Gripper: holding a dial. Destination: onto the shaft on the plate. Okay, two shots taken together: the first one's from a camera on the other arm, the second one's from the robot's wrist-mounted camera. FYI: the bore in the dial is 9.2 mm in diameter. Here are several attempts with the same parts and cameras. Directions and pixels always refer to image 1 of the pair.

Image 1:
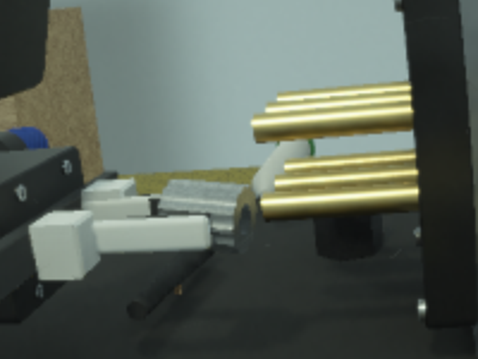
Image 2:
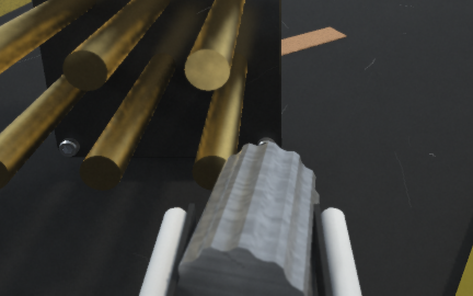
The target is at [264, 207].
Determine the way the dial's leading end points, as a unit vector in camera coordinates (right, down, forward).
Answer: [0.93, 0.05, -0.37]

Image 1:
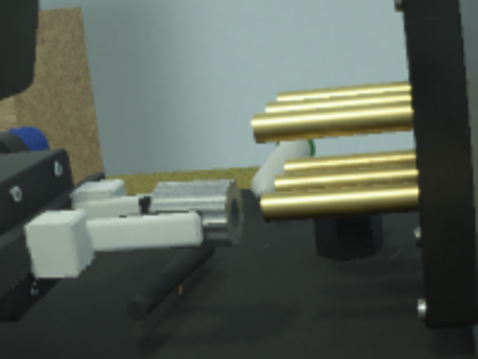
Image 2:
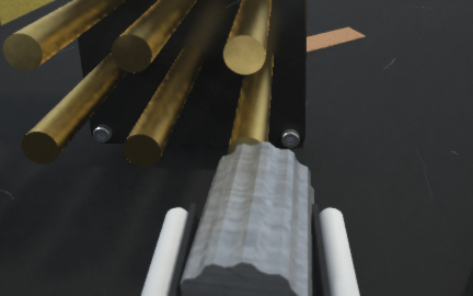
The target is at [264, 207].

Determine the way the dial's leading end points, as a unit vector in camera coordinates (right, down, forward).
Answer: [0.96, -0.06, -0.28]

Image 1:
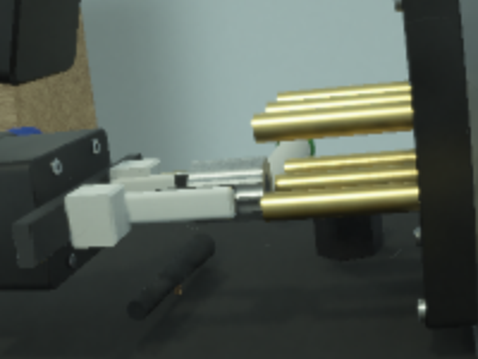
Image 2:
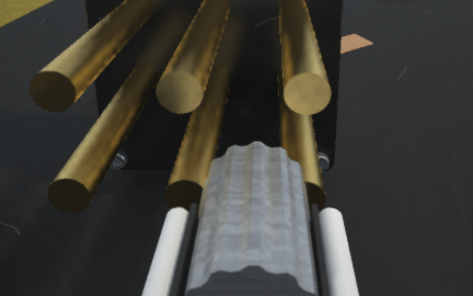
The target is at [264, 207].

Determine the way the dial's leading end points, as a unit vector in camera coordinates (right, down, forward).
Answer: [0.97, -0.08, -0.21]

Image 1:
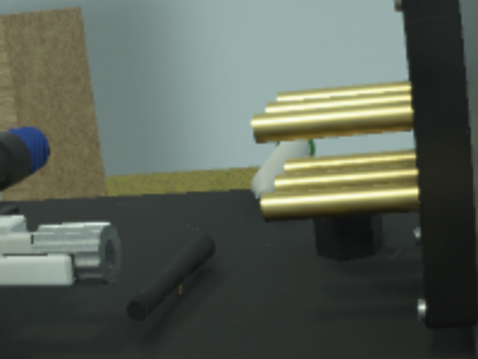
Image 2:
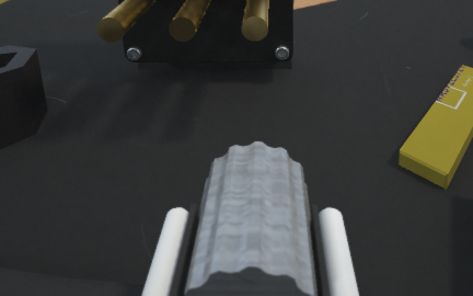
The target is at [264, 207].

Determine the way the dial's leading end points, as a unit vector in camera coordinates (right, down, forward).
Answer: [0.97, -0.08, -0.23]

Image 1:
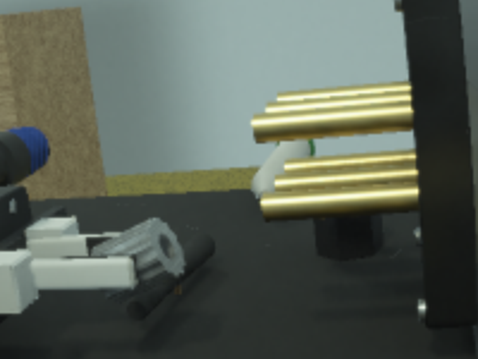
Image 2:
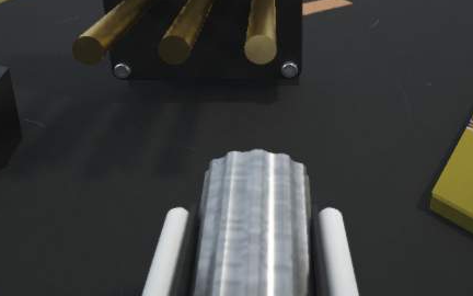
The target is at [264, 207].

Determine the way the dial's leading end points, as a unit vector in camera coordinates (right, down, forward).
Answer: [0.85, -0.44, -0.29]

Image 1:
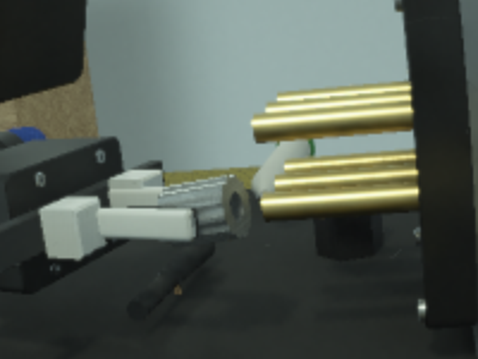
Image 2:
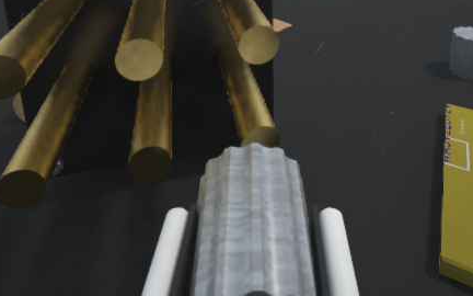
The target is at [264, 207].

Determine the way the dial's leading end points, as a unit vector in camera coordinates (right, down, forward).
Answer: [0.88, -0.18, -0.44]
